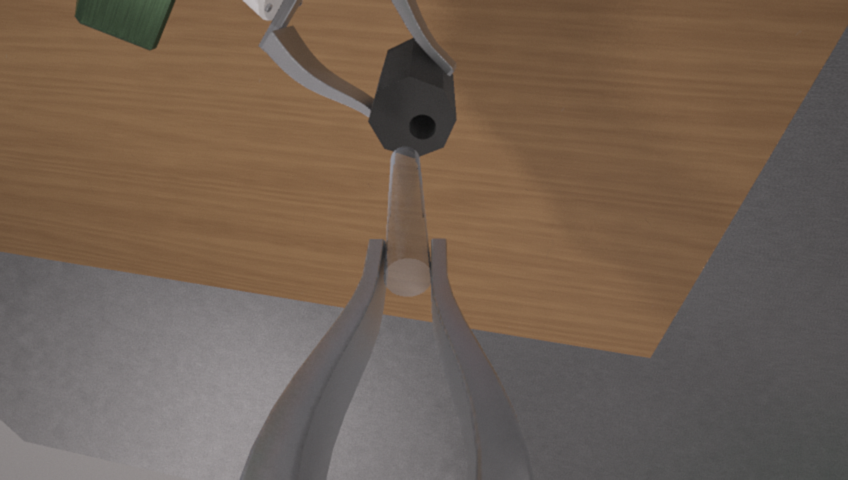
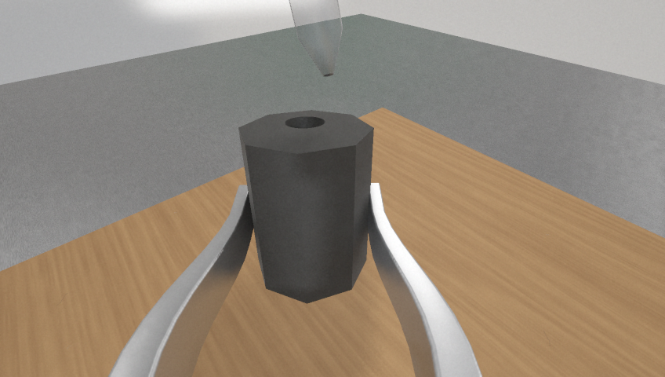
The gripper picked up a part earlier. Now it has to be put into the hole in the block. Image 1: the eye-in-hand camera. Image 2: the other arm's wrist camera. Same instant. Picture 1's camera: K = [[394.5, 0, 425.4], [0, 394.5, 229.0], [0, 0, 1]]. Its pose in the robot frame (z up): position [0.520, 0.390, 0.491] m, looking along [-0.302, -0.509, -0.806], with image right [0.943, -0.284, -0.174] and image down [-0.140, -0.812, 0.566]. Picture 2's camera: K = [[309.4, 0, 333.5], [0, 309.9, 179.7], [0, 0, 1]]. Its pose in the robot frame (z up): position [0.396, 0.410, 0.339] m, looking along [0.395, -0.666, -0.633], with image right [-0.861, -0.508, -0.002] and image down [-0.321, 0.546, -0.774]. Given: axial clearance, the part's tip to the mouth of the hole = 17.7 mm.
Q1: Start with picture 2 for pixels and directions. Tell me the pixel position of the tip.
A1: (328, 75)
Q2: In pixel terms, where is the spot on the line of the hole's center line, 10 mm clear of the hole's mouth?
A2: (303, 95)
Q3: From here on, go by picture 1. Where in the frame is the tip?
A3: (405, 151)
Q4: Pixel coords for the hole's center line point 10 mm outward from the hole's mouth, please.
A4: (422, 136)
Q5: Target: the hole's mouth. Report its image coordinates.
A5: (422, 127)
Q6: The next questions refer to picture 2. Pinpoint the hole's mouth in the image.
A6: (304, 122)
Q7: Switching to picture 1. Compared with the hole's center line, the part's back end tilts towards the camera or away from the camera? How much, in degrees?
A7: towards, 11 deg
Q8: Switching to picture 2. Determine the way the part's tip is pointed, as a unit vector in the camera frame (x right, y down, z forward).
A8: [0.19, 0.83, 0.52]
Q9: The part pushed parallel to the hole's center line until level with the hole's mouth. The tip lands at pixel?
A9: (329, 124)
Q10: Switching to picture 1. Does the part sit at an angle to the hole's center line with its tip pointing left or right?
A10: left
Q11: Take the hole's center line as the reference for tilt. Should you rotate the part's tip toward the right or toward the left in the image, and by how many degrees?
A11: Toward the right, 3°
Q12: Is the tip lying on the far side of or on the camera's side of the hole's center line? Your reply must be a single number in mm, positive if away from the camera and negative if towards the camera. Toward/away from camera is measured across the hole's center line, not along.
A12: 5.3
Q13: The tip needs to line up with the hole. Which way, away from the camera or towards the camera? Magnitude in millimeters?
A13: towards, 5.3 mm
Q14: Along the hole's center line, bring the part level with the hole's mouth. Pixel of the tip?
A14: (406, 134)
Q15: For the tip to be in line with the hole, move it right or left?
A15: right
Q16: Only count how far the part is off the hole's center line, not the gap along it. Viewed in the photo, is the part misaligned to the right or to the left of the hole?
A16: Left
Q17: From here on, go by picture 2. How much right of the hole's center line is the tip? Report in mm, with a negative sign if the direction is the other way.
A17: 9.1
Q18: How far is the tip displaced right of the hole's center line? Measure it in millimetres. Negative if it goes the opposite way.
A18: 9.1
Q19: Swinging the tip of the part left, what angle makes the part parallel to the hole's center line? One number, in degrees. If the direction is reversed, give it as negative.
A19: 11
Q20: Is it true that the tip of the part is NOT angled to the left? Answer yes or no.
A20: yes
